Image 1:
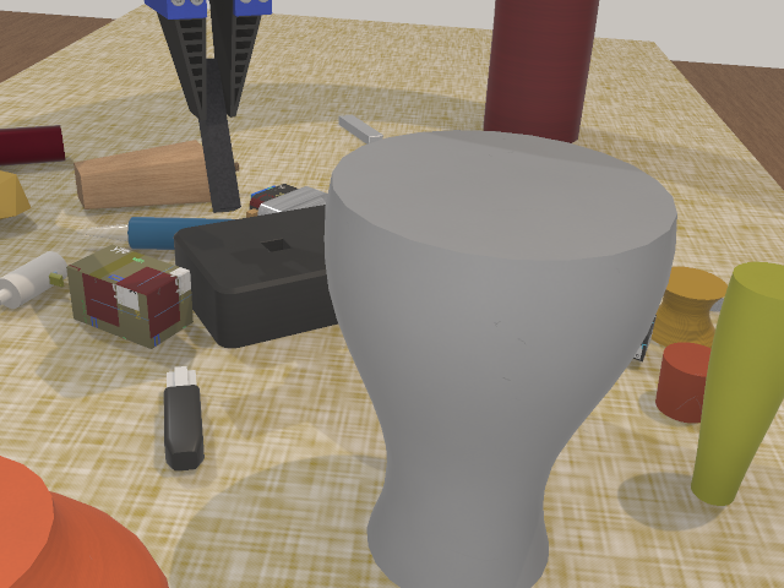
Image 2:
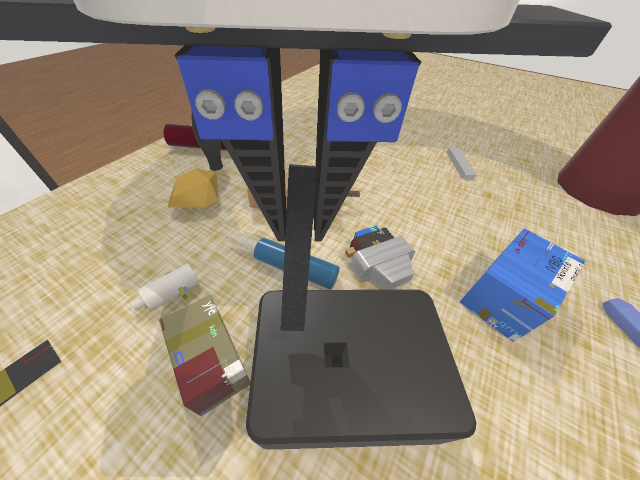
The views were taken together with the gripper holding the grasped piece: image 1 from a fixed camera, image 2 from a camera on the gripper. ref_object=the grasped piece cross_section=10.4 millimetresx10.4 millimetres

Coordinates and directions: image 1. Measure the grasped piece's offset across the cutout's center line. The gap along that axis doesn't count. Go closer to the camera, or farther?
Farther.
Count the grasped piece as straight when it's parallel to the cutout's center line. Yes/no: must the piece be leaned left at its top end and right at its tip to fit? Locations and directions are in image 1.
no
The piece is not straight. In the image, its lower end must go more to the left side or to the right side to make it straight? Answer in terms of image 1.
left
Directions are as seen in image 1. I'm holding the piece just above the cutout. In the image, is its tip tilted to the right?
Yes
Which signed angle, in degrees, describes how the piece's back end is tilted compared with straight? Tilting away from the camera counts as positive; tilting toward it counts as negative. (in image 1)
+31°
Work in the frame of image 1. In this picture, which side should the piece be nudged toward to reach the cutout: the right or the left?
It should be nudged toward the right.
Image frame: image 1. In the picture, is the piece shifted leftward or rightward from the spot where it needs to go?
It's shifted leftward.
